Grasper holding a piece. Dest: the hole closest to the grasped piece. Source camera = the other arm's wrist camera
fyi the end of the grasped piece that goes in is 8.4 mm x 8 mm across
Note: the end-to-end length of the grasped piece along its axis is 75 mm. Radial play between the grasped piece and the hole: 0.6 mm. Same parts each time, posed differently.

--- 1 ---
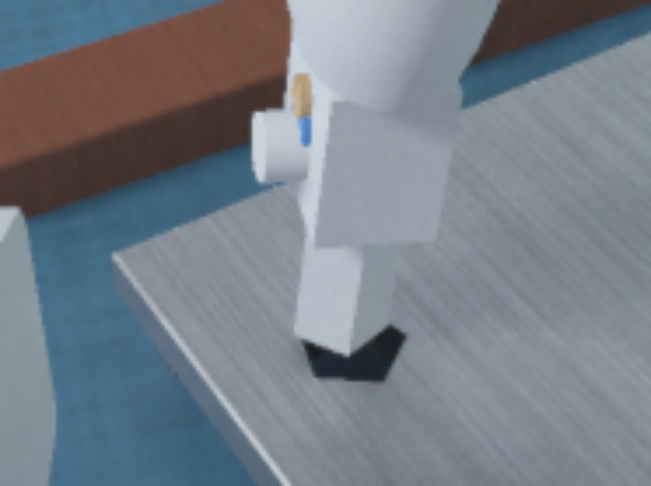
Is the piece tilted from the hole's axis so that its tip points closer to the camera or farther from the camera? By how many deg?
Closer, 3°
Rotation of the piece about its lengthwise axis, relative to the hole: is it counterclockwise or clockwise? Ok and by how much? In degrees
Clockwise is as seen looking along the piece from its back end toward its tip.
Clockwise, 20°
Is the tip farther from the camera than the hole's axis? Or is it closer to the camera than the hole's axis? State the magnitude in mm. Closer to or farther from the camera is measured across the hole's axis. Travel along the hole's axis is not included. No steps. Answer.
Farther, 1.2 mm

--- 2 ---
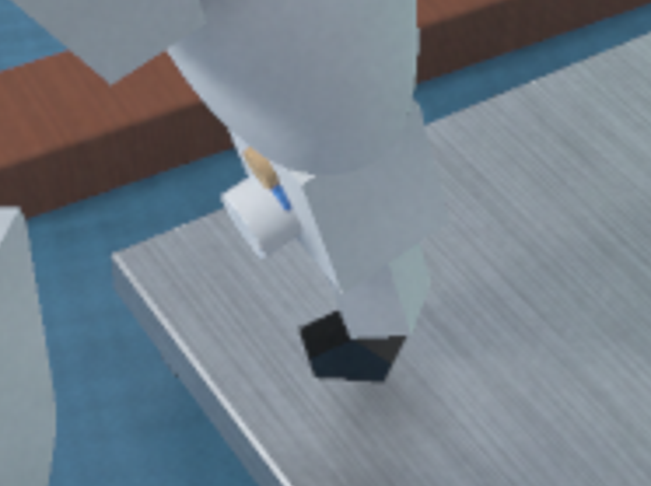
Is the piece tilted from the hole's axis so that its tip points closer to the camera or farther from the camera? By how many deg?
Farther, 13°
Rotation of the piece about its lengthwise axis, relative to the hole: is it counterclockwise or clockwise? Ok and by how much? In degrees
0°
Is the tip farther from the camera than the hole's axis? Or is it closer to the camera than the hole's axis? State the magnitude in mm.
Closer, 0.3 mm

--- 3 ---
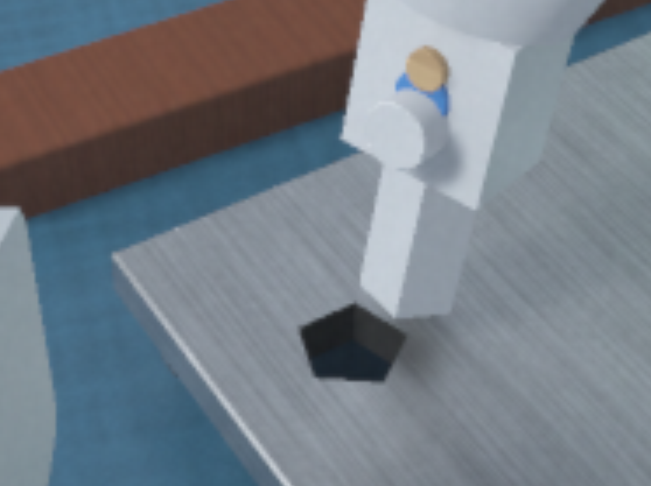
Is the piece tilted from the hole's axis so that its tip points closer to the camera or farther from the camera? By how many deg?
Closer, 8°
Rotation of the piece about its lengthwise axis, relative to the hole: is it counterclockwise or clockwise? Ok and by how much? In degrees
Counterclockwise, 21°
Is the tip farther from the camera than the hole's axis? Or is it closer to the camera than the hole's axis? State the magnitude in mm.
Farther, 3.6 mm

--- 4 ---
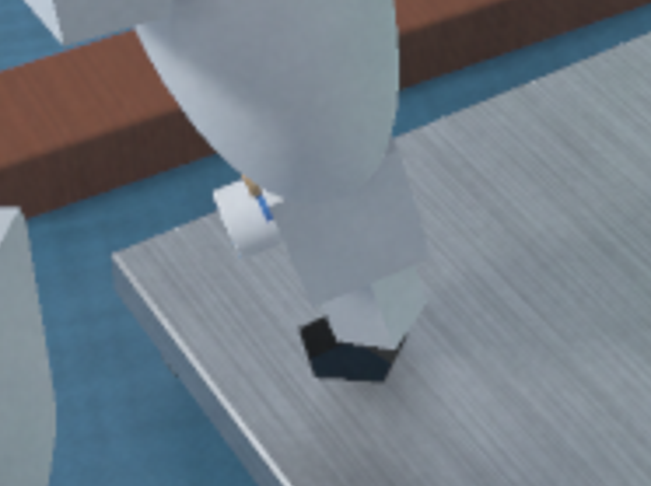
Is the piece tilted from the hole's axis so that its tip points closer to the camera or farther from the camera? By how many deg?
Farther, 14°
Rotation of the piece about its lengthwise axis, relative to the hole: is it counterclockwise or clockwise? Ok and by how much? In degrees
Clockwise, 14°
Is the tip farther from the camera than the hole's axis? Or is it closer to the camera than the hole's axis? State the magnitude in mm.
Farther, 0.8 mm

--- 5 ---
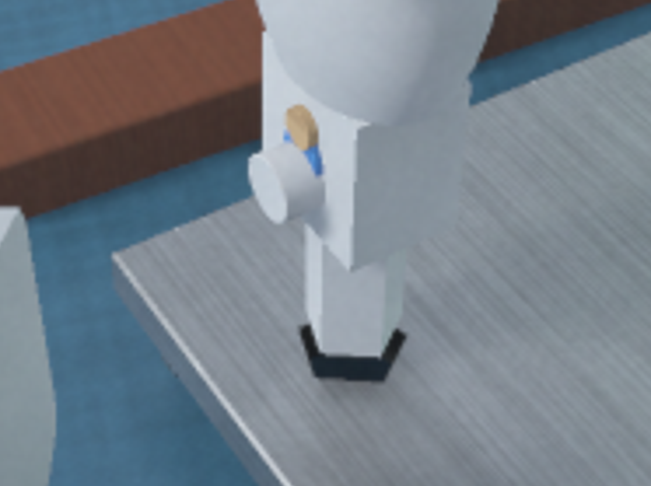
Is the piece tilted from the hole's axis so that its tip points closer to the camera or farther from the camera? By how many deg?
0°
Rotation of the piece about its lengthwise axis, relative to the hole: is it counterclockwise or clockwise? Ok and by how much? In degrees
0°
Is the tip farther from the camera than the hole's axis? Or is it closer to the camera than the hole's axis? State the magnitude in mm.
0.0 mm

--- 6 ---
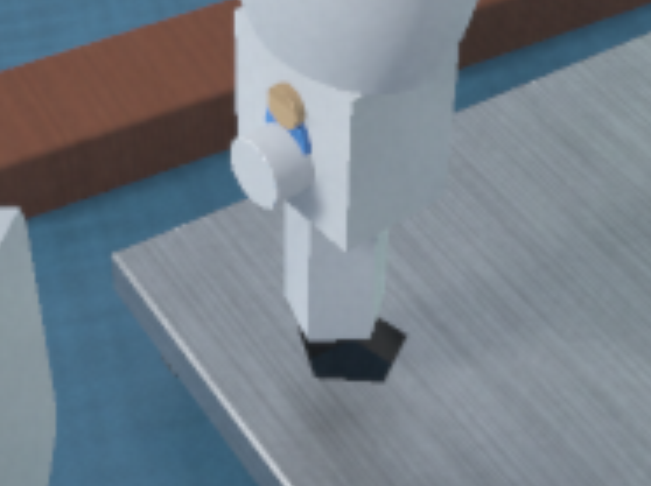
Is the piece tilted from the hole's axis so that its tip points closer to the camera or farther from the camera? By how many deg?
0°
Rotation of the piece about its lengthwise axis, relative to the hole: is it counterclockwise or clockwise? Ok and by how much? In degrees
Counterclockwise, 7°
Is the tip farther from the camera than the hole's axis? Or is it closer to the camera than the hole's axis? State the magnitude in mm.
Closer, 2.2 mm

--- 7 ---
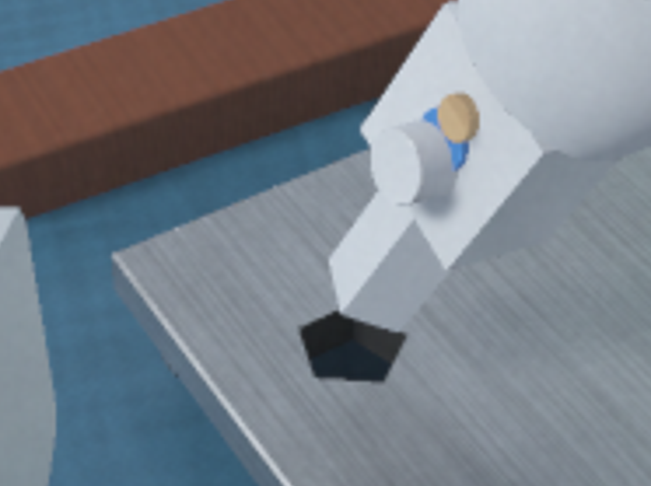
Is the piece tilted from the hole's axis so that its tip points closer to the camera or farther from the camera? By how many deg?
Farther, 8°
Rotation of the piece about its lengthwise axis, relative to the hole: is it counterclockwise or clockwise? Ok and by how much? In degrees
0°
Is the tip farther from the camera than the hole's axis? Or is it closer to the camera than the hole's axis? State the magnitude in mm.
Closer, 2.5 mm

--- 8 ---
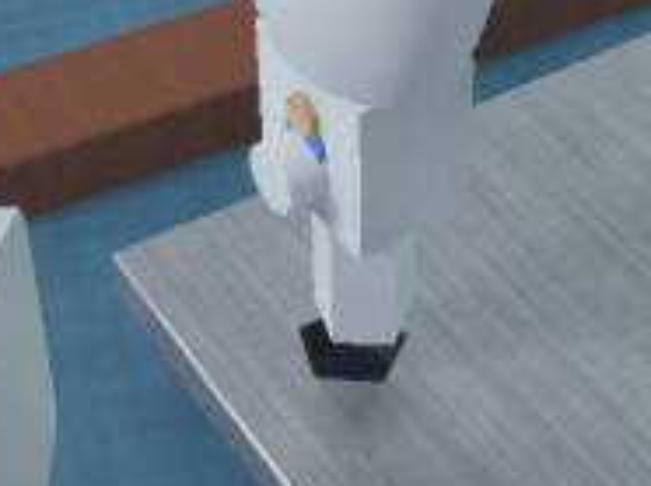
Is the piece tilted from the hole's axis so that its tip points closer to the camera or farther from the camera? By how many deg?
Farther, 1°
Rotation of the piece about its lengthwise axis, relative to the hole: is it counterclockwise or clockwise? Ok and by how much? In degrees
Counterclockwise, 2°
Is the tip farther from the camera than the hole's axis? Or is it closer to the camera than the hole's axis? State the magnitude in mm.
Closer, 1.4 mm
